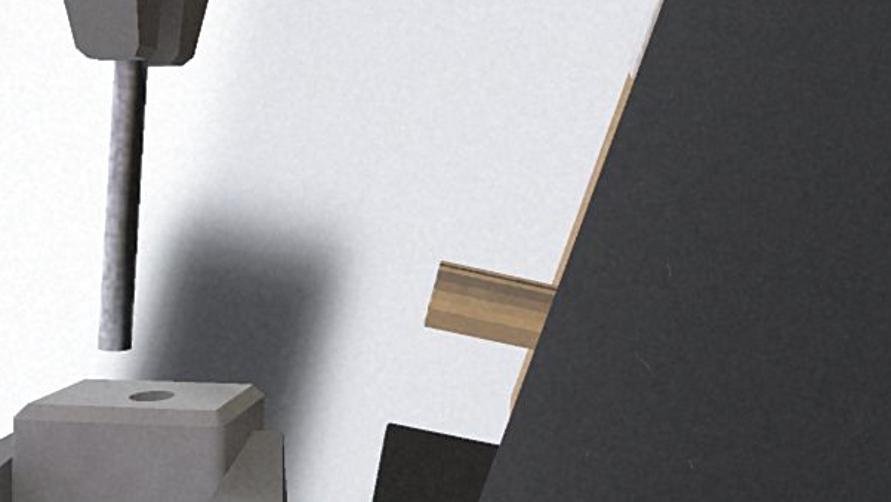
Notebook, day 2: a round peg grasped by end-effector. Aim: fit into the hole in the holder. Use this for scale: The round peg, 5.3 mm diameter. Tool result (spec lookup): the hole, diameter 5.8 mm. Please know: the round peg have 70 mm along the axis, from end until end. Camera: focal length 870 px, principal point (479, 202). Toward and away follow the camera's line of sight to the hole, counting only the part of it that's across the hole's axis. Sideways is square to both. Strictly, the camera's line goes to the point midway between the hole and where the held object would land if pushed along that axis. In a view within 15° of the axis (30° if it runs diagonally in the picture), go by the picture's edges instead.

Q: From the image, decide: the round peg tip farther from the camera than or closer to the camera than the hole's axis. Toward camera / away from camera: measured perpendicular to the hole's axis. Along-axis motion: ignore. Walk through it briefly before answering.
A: Tip at (114, 348), hole at (152, 396)
Gap along the axis ≈ 0.9 mm
Pushed straight in, it lands at (114, 353)
Its miss has a component of 44.2 px farther from the camera
Scale that way ≈ 1.4 px/mm
Offset = 44.2 / 1.4 = 31.6 mm
Final answer: Farther

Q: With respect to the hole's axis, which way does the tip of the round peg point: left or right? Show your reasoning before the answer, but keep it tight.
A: Tip at (114, 348)
30 mm back along its center line: (125, 166)
If it were straight, that would be at (116, 166)
The difference has a component of 9.4 px right
At about 6.6 px/mm, that's 9.4 / 6.6 = 1.4 mm
Its tail end leans asin(1.4 / 30) = 3° that way, so its tip points left
Final answer: Left

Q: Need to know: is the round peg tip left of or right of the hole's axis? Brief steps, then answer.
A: Tip at (114, 348), hole at (152, 396)
Gap along the axis ≈ 0.9 mm
Pushed straight in, it lands at (114, 353)
Its miss has a component of 37.8 px left
Scale that way ≈ 7.23 px/mm
Offset = 37.8 / 7.23 = 5.2 mm
Final answer: Left

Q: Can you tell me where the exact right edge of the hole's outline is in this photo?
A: (175, 394)

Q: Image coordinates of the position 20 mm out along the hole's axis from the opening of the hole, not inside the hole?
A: (153, 246)

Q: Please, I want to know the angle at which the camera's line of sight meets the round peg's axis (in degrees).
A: 78 degrees

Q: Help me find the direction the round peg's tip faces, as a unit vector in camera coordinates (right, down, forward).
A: [-0.07, 1.00, 0.04]

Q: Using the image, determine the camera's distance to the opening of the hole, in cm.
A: 12.7 cm
